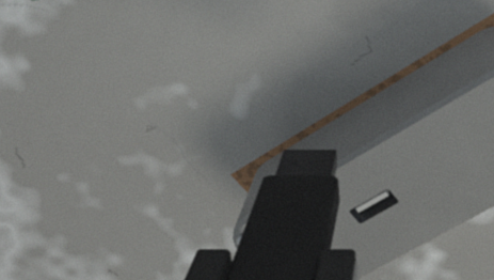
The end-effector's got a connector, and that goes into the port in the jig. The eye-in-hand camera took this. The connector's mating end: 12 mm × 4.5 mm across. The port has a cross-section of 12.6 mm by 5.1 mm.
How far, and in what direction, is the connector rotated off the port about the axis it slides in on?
34 degrees clockwise
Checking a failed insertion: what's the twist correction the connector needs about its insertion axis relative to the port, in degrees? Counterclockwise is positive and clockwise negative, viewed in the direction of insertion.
34°
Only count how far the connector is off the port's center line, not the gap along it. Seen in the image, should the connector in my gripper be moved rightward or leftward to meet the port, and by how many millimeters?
Rightward, 17.1 mm
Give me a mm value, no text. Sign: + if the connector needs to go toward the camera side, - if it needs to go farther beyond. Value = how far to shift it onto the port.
-20.5
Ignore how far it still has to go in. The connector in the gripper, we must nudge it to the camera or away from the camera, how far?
Away from the camera, 20.5 mm.
